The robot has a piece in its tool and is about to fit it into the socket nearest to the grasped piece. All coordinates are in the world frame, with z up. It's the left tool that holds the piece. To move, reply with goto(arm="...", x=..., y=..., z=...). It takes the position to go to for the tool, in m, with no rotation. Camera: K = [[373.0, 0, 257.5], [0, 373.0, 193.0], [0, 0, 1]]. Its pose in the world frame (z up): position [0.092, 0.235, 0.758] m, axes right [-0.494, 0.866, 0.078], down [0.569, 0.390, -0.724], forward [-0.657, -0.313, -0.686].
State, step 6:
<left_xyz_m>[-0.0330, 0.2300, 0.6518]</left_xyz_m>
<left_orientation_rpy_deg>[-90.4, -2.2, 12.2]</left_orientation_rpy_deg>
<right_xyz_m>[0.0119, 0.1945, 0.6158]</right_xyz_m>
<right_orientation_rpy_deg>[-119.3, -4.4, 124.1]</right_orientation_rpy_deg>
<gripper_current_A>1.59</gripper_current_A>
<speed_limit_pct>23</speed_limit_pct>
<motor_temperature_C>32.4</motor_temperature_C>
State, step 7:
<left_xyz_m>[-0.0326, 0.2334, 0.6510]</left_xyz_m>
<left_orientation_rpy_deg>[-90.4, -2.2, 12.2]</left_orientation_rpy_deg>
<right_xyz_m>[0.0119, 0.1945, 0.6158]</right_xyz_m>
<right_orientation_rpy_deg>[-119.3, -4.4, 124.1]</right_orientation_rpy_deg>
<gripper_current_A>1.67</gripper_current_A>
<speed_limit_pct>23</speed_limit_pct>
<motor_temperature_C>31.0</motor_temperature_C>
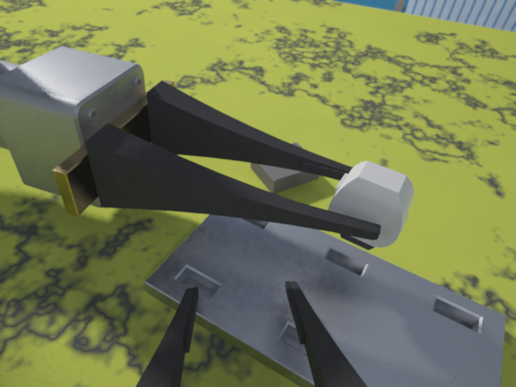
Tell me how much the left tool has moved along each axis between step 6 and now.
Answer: [0.0004, 0.0034, -0.0008]
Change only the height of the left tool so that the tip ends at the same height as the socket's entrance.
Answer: goto(arm="left", x=-0.0326, y=0.2334, z=0.6327)
